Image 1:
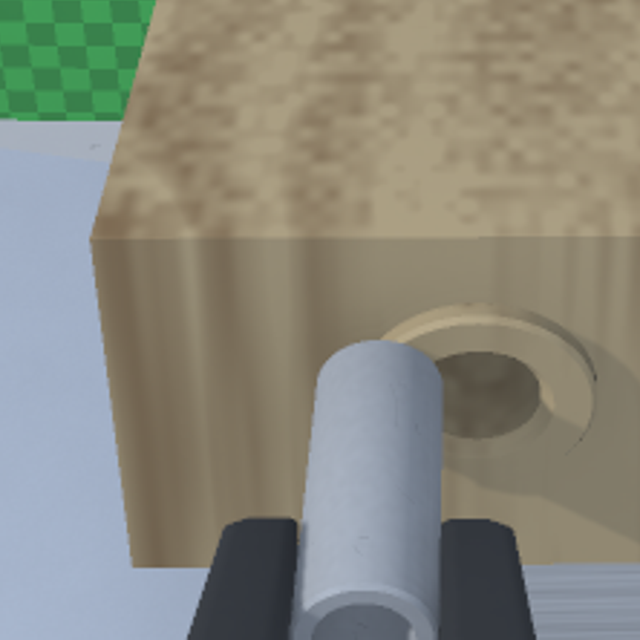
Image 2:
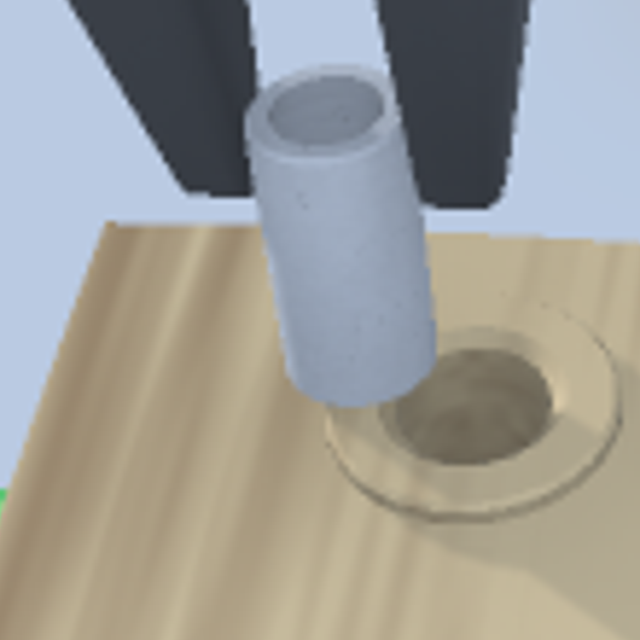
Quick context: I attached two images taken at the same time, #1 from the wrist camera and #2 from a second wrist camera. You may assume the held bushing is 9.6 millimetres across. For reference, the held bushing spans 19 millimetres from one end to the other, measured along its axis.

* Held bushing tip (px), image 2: [361, 353]
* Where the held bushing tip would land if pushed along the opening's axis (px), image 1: [380, 383]
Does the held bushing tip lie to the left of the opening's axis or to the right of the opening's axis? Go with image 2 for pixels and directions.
Left
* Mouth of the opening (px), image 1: [477, 406]
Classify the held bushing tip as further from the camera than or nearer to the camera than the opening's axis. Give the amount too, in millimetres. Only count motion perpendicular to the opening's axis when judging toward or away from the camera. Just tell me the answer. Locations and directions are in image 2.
Further, 4.5 mm
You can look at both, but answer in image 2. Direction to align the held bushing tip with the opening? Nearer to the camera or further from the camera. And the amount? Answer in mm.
Nearer, 4.5 mm
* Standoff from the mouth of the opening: 0.4 mm
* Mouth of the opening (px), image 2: [472, 394]
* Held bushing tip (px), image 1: [379, 388]
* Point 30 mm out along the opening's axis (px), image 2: [427, 17]
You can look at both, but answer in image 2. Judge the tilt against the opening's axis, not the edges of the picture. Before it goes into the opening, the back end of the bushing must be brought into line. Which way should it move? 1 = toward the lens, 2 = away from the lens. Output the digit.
1
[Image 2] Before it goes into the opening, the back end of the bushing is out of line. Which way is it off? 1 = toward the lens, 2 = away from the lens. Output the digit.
2
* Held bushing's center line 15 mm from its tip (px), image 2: [335, 169]
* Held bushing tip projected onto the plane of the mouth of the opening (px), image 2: [362, 358]
